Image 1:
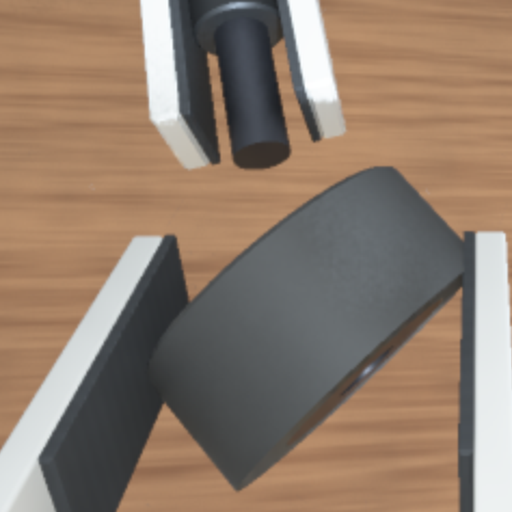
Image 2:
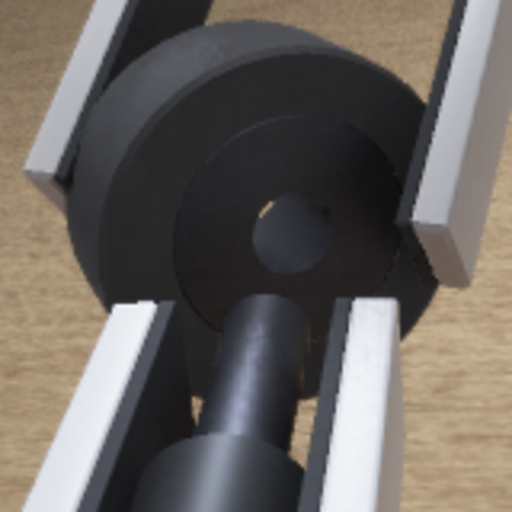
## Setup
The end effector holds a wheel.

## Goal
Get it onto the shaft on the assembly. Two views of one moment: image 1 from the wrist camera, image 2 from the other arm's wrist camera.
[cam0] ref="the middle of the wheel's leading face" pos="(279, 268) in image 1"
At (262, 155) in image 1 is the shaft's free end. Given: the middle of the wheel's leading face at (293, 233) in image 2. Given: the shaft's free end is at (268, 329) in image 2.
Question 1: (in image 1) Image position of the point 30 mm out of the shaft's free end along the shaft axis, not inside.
(294, 341)
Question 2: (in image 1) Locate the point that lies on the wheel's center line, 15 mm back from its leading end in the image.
(346, 346)
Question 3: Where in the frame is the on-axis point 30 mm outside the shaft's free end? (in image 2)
(301, 184)
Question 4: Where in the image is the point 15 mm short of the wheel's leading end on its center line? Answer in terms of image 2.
(252, 197)
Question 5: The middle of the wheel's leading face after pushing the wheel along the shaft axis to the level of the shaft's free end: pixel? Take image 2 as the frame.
(271, 330)
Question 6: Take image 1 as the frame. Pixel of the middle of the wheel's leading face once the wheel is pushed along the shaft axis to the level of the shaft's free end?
(260, 157)
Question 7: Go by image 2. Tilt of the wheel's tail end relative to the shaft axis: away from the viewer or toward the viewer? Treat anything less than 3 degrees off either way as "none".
away
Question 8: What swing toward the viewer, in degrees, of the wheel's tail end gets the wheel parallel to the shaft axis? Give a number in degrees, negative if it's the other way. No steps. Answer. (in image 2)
19
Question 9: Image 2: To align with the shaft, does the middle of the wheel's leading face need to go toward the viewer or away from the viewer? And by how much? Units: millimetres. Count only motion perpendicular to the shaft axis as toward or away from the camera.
toward, 0.1 mm
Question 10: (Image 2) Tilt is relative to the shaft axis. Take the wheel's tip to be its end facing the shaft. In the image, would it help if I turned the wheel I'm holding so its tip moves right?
No
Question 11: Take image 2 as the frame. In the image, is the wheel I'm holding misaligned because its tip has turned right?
Yes
